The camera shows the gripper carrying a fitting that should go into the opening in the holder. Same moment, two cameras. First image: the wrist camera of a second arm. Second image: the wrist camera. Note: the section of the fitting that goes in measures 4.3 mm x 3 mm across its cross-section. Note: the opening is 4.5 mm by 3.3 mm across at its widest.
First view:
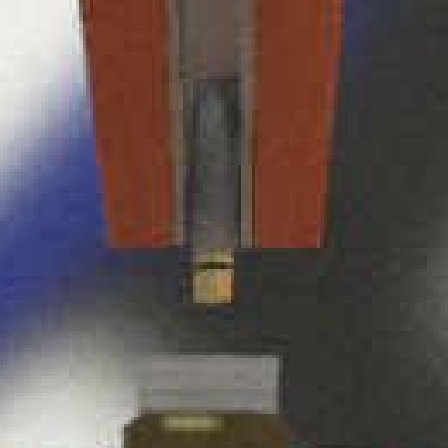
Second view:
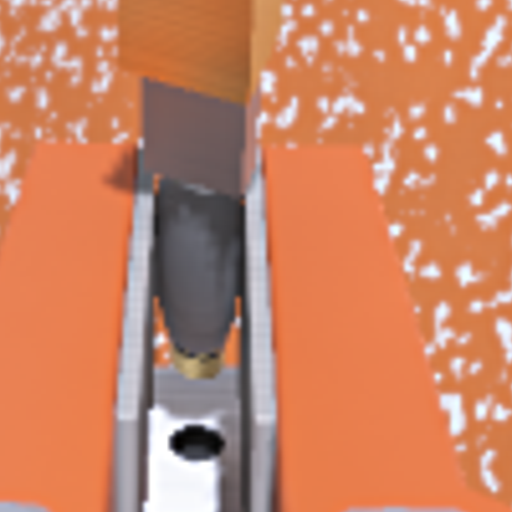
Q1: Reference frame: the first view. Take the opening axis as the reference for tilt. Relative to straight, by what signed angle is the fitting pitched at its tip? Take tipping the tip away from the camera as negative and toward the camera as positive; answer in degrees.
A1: +5.6°
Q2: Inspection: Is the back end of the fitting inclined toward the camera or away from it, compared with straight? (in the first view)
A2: The back end is inclined 5.6° away from the camera.
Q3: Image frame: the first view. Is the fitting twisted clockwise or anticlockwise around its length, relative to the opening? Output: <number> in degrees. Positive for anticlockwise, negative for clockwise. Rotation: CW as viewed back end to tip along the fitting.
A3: -18.5
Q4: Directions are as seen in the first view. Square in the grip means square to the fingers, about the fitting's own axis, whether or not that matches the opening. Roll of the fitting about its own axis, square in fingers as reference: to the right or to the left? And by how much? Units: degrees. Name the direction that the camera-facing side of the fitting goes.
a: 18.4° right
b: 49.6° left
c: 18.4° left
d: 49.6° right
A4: c
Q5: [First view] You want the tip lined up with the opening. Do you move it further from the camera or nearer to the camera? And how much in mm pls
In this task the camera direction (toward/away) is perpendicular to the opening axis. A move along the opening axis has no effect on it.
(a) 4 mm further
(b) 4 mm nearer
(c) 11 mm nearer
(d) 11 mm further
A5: b
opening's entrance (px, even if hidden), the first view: (210, 363)
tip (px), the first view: (212, 299)
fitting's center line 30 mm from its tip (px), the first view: (218, 55)
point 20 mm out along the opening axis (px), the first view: (213, 184)
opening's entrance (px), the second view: (196, 443)
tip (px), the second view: (196, 362)
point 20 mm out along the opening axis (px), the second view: (196, 337)
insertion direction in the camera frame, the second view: [-0.01, 0.45, 0.89]
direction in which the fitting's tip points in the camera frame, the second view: [-0.01, 0.54, 0.84]
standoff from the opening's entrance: 8 mm
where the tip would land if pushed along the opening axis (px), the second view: (196, 401)
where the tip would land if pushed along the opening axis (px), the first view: (211, 367)
